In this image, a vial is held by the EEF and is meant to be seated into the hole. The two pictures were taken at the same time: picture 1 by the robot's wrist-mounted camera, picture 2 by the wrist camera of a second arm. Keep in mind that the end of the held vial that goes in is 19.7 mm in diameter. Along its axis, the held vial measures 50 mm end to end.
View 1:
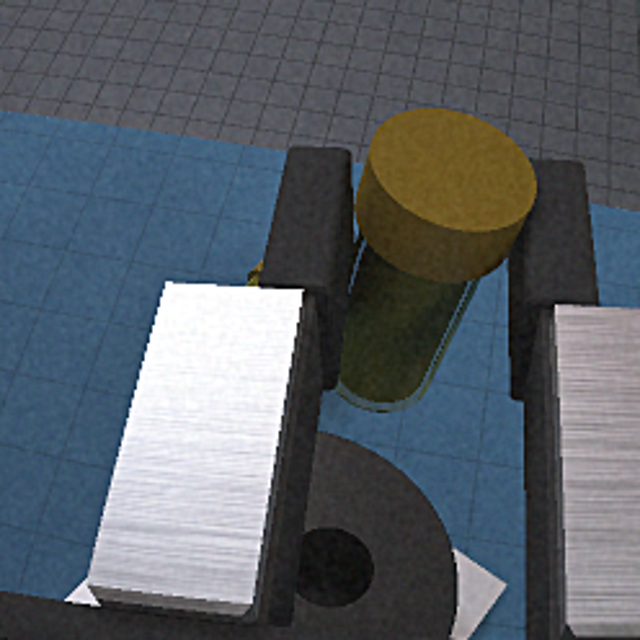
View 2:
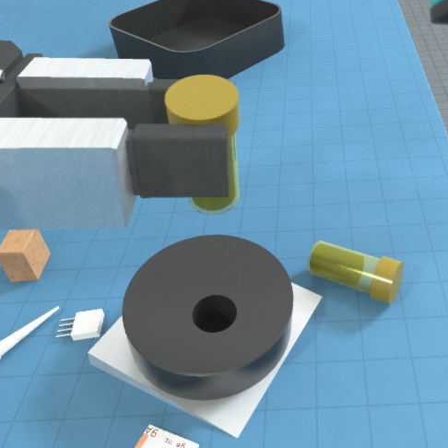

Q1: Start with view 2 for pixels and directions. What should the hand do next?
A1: Tilt the vial's back end 4° further from the camera, pivoting on its leading end. Move the vial 3.8 mm to the left. Then slide it straight in.
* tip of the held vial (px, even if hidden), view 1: [376, 367]
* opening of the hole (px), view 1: [329, 566]
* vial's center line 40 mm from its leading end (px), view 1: [436, 214]
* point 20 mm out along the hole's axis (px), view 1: [338, 531]
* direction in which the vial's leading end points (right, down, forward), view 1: [-0.23, 0.62, 0.75]
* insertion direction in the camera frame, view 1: [-0.16, 0.65, 0.74]
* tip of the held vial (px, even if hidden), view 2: [214, 197]
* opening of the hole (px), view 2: [214, 313]
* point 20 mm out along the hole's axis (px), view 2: [212, 288]
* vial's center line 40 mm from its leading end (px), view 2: [204, 119]
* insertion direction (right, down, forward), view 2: [-0.07, 0.75, 0.66]
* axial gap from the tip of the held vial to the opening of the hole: 78.6 mm
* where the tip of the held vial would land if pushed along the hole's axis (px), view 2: [222, 312]
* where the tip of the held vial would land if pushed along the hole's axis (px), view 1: [331, 552]
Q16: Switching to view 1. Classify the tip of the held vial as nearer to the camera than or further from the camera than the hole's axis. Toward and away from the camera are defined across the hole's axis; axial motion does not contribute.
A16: further
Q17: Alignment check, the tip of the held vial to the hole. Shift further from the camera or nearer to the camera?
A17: nearer
